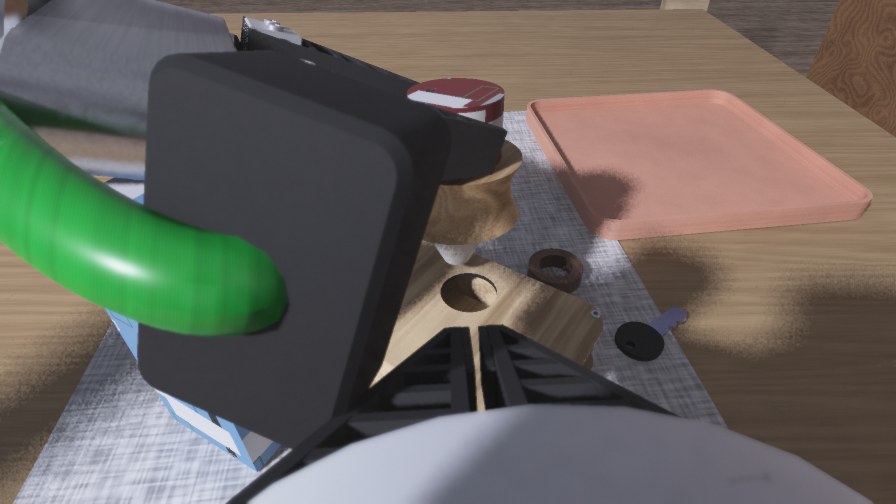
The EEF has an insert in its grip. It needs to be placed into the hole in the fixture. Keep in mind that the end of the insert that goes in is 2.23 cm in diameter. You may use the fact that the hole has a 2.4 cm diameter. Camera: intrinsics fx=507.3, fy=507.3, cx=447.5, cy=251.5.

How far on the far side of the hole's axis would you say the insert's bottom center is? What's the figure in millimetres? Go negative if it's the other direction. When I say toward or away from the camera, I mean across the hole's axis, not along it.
+12.8

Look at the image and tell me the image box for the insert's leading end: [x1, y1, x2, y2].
[444, 250, 468, 264]

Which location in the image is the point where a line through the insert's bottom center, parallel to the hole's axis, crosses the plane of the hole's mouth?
(456, 271)

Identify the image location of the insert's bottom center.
(456, 257)

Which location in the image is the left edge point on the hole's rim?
(440, 291)

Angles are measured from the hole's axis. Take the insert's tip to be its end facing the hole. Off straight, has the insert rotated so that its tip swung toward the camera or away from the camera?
Toward the camera

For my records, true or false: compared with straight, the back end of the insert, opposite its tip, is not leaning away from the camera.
False

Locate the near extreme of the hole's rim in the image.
(468, 312)

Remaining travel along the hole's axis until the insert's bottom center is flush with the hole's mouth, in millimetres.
8.0 mm

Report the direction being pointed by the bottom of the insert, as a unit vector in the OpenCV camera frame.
[0.01, 0.82, 0.57]

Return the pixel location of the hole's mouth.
(468, 291)

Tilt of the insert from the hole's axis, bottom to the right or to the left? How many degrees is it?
right, 1°

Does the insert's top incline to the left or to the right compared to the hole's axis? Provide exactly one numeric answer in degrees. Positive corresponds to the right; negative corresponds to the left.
-1
